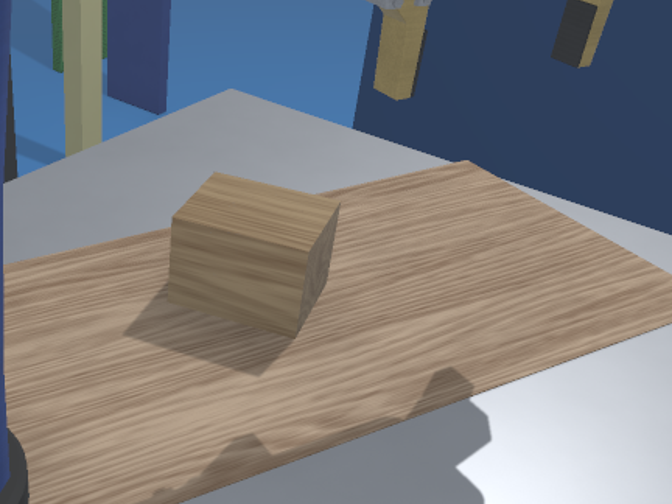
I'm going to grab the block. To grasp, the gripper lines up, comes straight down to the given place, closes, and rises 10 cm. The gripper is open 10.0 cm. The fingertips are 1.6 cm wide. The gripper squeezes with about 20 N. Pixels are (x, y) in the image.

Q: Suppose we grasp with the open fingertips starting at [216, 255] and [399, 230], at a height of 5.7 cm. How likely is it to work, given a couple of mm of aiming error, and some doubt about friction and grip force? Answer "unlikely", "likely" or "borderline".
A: unlikely
